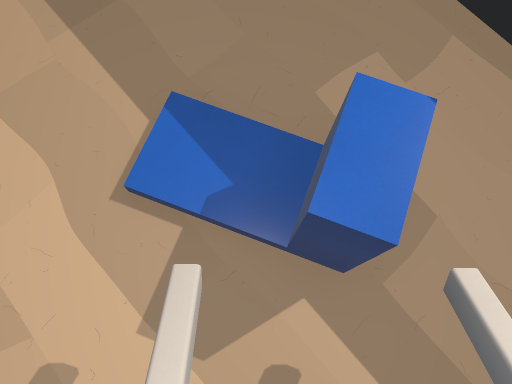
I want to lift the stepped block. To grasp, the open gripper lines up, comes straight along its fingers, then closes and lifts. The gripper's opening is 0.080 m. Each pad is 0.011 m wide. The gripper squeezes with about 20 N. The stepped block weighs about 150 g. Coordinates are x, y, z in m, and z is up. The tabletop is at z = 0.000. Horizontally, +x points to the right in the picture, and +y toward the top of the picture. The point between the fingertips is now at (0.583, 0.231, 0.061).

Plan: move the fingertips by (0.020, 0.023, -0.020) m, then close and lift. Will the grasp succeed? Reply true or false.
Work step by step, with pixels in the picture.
Open fingertips: (260, 220) and (461, 223)
Their height above the table: 0.041 m
Way in: clear.
The fingers overlap it by 0.024 m from their tips.
Width at the pads: 0.032 m
Once gripped, the pads press on it about 5° from head-on.
Weight: about 150 g
Center of mass: (311, 181)
The pads can hold that.
Answer: true
